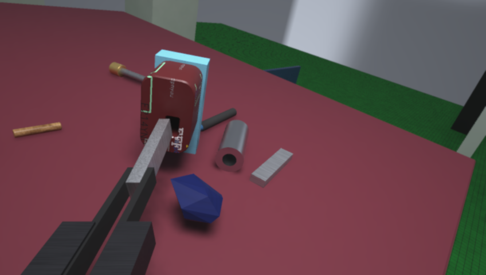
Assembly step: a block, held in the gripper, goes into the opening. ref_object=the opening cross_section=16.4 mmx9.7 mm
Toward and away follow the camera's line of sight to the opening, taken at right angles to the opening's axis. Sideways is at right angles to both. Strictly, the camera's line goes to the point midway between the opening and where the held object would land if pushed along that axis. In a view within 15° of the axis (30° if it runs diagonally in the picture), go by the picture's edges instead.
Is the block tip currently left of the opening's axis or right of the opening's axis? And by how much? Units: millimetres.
3.6 mm left

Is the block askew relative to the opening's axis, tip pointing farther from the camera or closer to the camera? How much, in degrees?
5.4° closer

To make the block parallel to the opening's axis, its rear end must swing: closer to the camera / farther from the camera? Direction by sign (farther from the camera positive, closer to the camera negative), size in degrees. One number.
-5.4

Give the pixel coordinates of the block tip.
[165, 127]

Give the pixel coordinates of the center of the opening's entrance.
[171, 127]

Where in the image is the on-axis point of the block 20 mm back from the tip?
[158, 144]

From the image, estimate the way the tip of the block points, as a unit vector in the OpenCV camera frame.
[0.02, -0.56, 0.83]

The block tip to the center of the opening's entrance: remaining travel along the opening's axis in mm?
7.7 mm

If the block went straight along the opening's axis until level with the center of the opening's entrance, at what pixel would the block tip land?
[168, 122]
